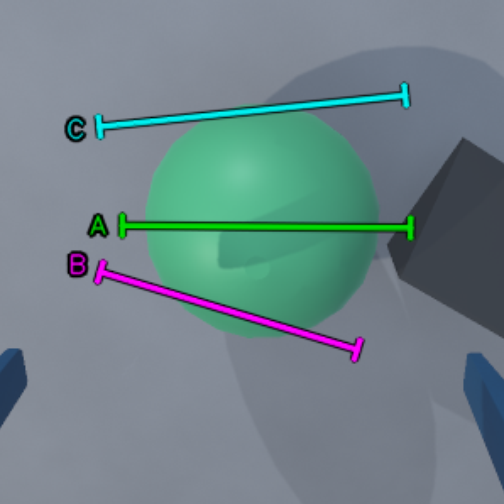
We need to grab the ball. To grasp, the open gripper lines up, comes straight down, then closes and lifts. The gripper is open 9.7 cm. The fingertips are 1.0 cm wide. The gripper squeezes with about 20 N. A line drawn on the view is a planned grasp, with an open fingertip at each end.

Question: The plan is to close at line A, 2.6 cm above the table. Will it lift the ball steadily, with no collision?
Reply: Yes
